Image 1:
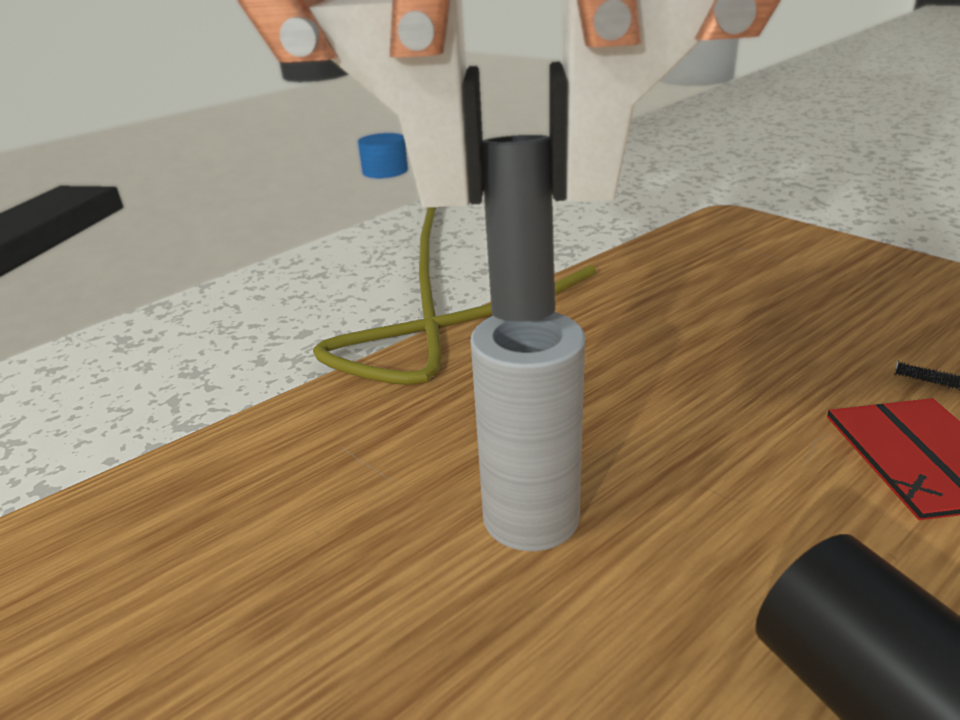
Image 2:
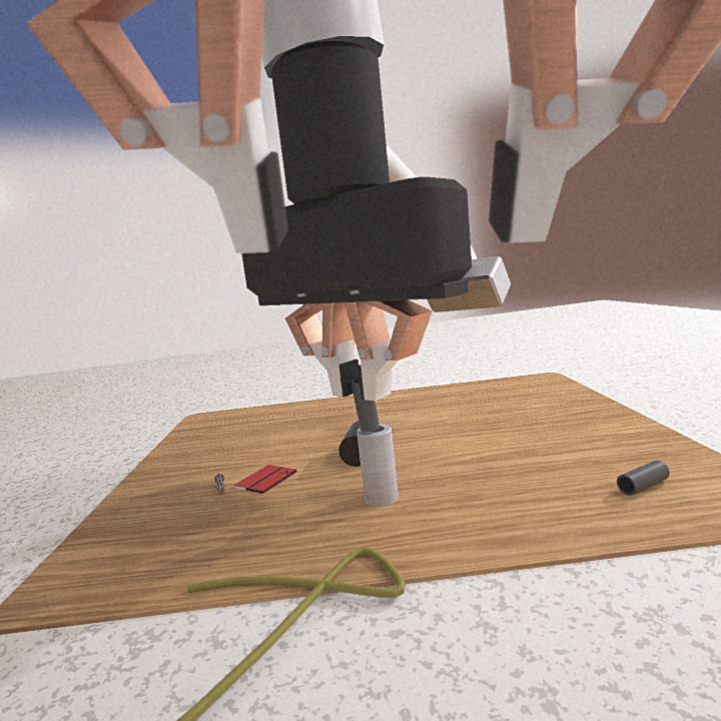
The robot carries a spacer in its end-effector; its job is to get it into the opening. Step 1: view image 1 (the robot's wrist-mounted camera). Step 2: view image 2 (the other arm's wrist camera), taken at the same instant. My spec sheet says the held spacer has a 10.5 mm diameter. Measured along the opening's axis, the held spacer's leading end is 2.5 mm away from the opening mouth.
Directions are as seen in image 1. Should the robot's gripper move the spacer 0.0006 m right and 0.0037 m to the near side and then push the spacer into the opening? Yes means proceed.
No. Tilt the spacer's rear end 8 deg to the near side, pivoting on its leading end. Then make that move, and guide it straight in.
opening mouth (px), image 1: [527, 334]
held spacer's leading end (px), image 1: [523, 310]
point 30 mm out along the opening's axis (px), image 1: [523, 146]
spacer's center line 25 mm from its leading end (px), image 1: [516, 152]
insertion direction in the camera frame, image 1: [0.05, 0.85, 0.53]
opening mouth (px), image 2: [373, 429]
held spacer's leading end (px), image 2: [369, 427]
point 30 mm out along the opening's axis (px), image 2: [368, 374]
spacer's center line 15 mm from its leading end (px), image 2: [364, 401]
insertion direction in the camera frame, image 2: [0.11, 0.97, 0.20]
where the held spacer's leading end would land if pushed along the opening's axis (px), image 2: [370, 431]
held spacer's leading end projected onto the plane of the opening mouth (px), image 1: [523, 323]

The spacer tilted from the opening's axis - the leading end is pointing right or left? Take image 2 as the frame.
right

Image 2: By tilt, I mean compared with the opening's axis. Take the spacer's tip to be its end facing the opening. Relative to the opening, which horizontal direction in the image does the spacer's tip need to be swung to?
Left
